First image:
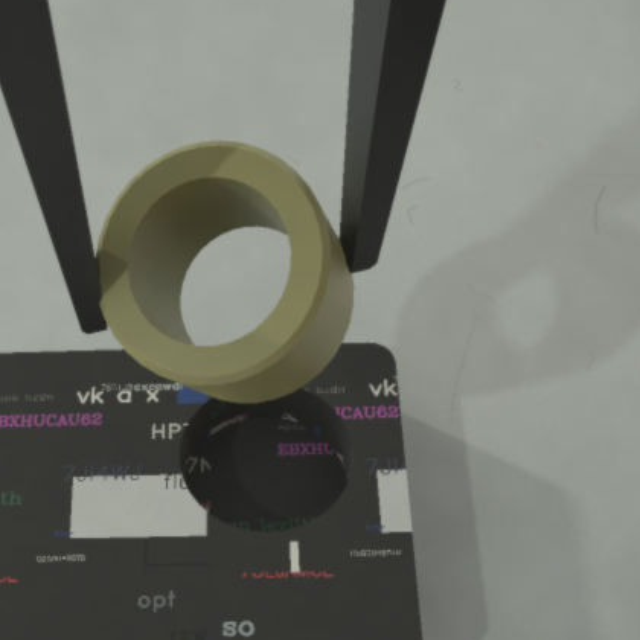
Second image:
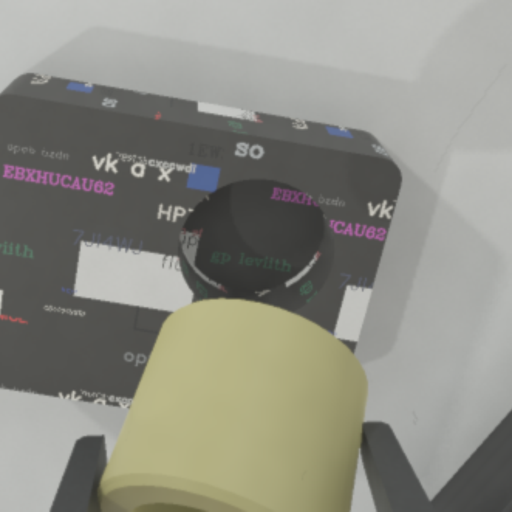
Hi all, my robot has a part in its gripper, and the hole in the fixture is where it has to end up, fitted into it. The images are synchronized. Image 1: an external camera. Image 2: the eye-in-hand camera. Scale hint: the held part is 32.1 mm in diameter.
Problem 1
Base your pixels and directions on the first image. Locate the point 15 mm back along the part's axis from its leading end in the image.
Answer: (227, 279)
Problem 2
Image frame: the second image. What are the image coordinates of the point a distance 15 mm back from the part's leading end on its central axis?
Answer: (234, 461)
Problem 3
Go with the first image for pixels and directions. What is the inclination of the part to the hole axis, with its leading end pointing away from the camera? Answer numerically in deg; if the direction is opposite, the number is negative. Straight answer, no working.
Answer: 28
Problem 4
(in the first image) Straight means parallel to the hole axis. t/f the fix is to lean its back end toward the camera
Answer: false
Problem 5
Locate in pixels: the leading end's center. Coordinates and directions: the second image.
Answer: (260, 367)
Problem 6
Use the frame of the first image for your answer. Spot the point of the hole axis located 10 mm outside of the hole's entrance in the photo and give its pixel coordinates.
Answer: (266, 426)
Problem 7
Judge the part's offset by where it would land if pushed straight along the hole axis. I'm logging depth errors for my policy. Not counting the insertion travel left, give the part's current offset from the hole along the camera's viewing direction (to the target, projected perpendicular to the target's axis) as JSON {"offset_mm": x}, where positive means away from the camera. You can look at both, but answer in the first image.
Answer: {"offset_mm": 1.9}
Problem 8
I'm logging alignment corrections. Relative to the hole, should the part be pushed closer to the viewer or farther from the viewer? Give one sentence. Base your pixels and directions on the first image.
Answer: It should be pushed closer to the viewer.
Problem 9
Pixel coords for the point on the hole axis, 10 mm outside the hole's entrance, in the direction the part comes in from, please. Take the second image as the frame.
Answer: (259, 275)
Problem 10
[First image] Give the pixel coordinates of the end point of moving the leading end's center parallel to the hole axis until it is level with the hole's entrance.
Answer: (249, 445)
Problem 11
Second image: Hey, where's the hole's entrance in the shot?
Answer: (256, 252)
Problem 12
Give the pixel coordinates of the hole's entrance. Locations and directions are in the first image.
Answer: (265, 454)
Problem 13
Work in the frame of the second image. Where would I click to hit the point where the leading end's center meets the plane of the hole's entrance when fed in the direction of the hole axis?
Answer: (243, 241)
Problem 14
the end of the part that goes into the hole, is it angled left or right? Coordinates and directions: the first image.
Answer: right
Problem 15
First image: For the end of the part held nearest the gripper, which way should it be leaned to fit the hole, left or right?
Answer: right
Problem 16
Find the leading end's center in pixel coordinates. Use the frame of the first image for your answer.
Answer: (249, 298)
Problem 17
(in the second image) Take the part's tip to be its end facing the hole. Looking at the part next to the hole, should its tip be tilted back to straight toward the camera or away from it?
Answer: Its tip should be tilted back away from the camera.
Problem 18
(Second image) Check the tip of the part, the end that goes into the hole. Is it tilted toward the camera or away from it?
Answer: Toward the camera
